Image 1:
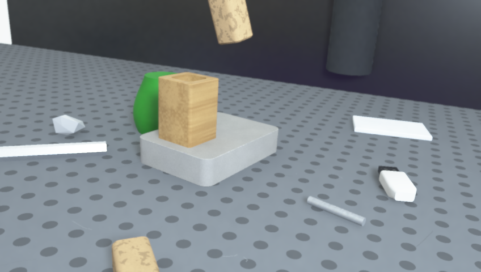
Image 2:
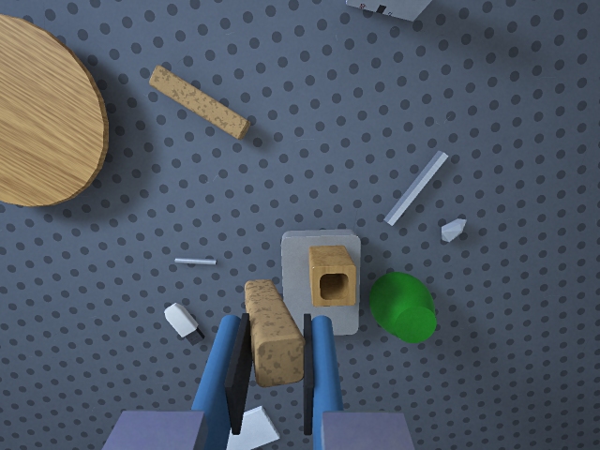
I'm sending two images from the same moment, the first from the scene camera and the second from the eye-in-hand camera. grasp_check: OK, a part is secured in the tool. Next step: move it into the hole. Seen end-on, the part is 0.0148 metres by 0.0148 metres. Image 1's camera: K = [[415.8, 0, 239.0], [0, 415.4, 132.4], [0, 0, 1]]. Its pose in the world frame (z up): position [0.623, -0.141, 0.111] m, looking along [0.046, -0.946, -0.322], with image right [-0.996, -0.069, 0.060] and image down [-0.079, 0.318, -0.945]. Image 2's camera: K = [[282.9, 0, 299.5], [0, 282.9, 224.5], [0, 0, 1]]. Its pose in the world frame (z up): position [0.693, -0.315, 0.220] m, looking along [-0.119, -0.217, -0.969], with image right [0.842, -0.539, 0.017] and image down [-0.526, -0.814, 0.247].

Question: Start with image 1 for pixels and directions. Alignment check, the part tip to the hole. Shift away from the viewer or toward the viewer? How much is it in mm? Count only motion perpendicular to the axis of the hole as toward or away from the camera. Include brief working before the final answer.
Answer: Image 1: tip at (235, 40), hole at (188, 77)
Image 2: tip at (259, 293), hole at (334, 286)
Let g be the gap along the axis, d the offset away from image 1's camera, and s the offset to the right in image 1
s ≈ 26.1 mm
In image 1 it looks 20.4 mm out along the axis: 0.98 g + 0.2 d - 0.01 s = 20.4
In image 2 it looks -6.9 mm out along the axis: 0.46 g + 0.81 d + 0.35 s = -6.9
Solving: g = 28.4 mm, d = -35.9 mm
Answer: away, 35.9 mm
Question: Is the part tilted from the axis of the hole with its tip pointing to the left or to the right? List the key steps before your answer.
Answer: Tip at (235, 40)
10 mm back along its center line: (231, 21)
If it were straight, that would be at (237, 21)
The difference has a component of 5.5 px to the left
At about 1.92 px/mm, that's 5.5 / 1.92 = 2.9 mm
Its back end leans asin(2.9 / 10) = 17° that way, so its tip points to the right
Answer: right
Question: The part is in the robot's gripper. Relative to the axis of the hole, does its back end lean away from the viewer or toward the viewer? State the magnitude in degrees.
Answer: 0°
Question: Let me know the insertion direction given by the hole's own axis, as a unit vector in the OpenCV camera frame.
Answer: [-0.06, 0.94, 0.32]
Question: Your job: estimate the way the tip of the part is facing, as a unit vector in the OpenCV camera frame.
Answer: [0.23, 0.92, 0.33]
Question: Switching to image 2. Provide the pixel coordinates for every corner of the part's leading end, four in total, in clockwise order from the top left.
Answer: (246, 281), (271, 280), (272, 304), (246, 306)
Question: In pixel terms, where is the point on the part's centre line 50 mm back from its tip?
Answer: (272, 335)
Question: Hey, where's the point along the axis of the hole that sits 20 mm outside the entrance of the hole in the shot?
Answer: (338, 303)
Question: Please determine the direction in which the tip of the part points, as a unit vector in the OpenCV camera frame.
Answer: [-0.23, -0.06, 0.97]
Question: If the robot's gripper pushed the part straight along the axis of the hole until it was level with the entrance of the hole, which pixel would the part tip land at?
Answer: (264, 271)
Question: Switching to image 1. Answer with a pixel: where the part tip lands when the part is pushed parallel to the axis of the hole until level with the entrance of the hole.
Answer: (232, 93)
